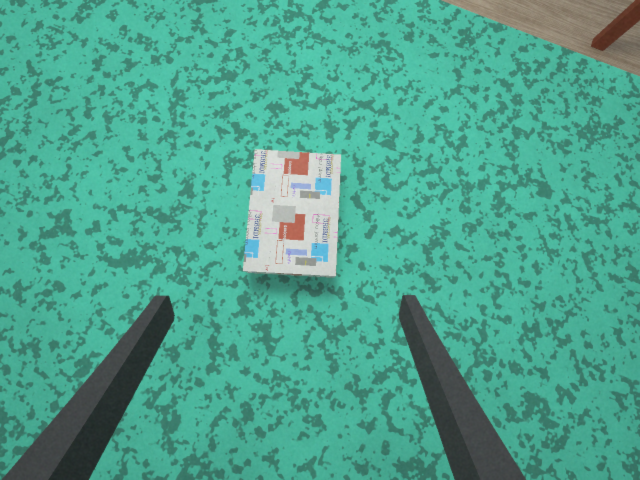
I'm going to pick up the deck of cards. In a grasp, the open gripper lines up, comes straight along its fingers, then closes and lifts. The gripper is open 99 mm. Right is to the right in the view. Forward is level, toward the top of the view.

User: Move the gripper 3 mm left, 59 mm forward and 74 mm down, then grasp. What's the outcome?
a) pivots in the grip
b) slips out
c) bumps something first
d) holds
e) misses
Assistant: e
